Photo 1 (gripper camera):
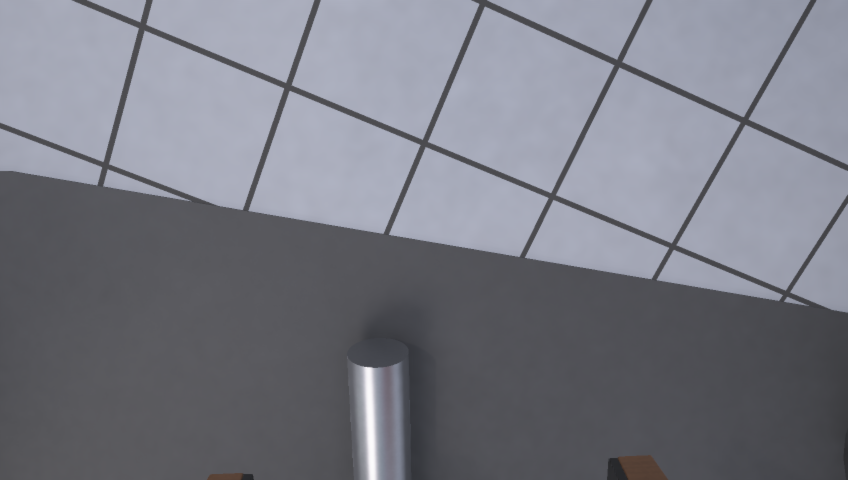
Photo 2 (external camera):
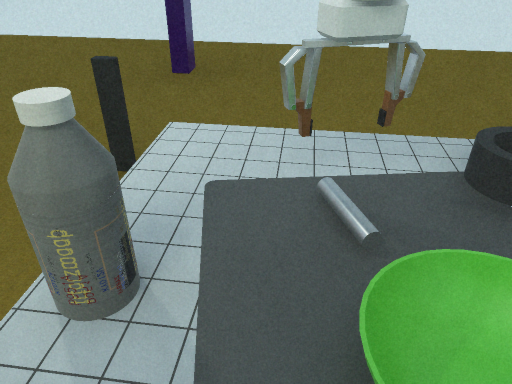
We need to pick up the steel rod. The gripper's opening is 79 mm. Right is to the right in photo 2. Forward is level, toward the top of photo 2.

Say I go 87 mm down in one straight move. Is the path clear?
No.
